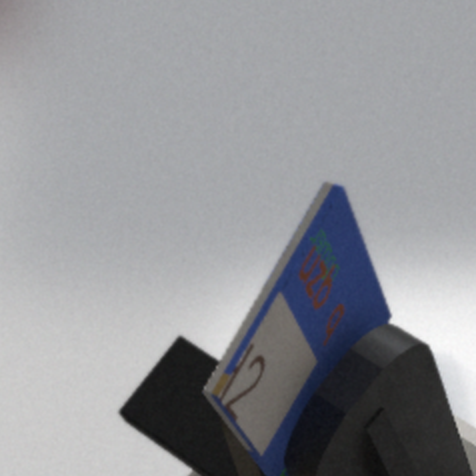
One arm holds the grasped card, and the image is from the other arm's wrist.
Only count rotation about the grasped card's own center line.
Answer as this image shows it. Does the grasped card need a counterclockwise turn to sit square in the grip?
no

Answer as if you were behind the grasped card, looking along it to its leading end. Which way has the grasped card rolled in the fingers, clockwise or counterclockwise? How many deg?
9° clockwise

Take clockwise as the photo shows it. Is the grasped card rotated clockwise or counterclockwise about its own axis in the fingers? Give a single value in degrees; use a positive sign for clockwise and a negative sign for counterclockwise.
-9

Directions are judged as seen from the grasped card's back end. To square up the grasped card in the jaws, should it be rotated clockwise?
no
